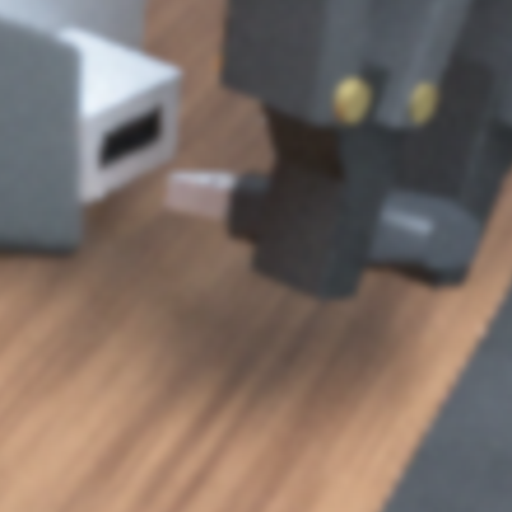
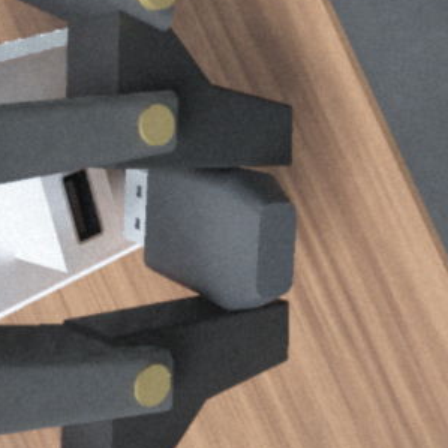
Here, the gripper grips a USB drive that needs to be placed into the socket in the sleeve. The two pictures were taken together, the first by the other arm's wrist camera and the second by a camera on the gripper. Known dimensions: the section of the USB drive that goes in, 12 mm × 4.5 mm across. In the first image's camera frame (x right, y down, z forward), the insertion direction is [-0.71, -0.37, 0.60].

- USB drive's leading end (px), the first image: (194, 190)
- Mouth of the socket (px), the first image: (130, 137)
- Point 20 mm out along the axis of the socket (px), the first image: (248, 185)
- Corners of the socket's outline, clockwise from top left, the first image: (101, 134), (161, 106), (158, 139), (99, 168)
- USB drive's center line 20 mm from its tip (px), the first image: (316, 215)
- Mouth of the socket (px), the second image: (82, 205)
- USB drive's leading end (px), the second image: (136, 202)
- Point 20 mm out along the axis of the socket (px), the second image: (148, 215)
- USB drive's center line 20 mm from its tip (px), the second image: (194, 222)
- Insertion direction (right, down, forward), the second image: [-0.68, -0.01, 0.73]
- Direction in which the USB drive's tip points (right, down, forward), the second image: [-0.54, -0.08, 0.84]
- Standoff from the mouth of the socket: 0.0113 m
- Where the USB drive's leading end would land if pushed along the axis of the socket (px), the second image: (100, 197)
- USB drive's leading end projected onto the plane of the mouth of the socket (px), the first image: (129, 163)
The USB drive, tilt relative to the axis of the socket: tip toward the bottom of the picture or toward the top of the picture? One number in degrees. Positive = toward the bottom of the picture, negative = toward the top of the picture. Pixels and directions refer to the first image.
8.8
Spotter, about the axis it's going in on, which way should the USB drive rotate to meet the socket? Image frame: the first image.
Counterclockwise
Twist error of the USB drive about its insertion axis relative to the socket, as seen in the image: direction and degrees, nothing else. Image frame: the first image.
clockwise 18.2°
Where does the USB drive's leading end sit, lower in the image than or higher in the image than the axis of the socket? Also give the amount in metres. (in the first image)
0.0033 m lower
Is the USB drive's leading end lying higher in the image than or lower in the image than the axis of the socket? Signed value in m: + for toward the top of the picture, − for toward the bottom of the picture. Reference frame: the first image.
-0.0033
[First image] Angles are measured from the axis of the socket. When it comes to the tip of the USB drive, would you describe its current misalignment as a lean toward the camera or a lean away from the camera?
Away
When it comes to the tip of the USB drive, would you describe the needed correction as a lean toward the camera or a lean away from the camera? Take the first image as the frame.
Toward
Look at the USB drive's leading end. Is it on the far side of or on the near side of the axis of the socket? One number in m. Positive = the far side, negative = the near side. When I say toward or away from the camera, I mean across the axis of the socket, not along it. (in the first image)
0.0021
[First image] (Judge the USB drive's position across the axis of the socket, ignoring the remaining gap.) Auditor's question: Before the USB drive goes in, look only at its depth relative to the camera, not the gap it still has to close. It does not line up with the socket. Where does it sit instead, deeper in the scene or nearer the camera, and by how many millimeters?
Deeper in the scene, 2.1 mm
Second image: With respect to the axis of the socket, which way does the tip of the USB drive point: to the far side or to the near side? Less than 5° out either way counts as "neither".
Far side
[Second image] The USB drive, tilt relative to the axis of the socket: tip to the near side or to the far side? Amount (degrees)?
9.3° to the far side
